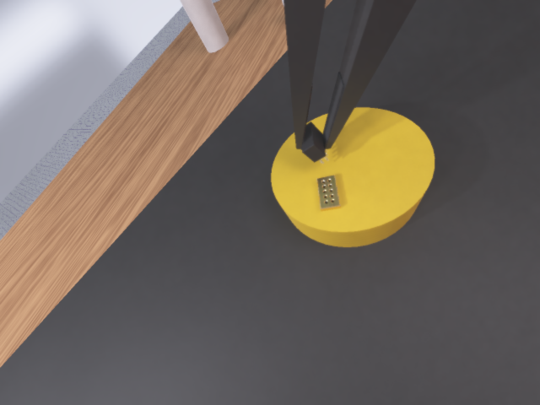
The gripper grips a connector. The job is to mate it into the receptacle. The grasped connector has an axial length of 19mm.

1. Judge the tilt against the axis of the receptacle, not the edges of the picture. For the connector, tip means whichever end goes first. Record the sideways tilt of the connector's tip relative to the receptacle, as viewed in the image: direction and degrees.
Right, 24°
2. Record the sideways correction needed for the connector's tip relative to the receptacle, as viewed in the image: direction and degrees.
Left, 24°
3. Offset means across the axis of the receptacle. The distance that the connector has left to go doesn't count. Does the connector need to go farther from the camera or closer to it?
Closer to the camera, by 26.4 mm.
